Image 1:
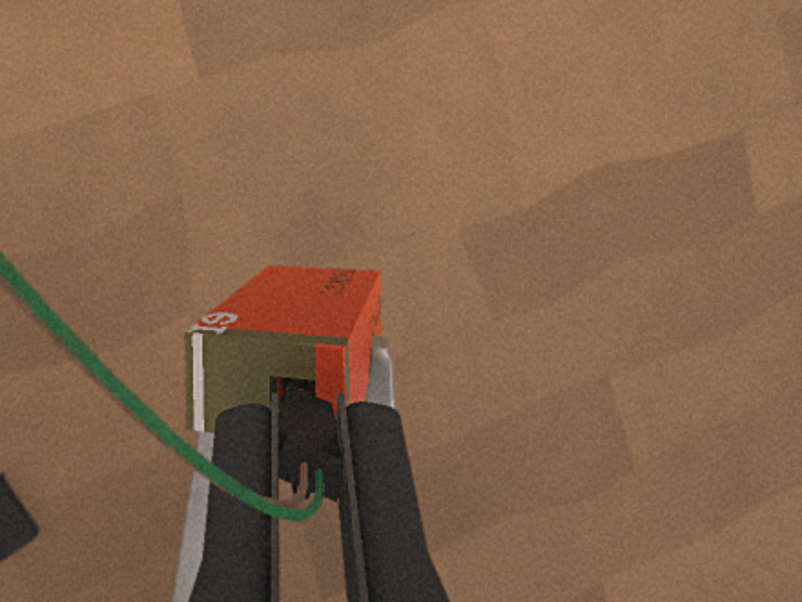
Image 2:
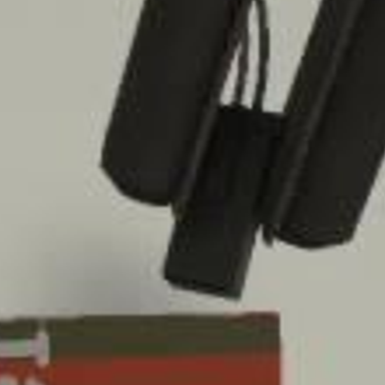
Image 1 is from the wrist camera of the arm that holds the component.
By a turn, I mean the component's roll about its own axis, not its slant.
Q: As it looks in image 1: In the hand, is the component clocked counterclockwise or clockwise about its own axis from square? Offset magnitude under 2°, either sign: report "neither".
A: clockwise
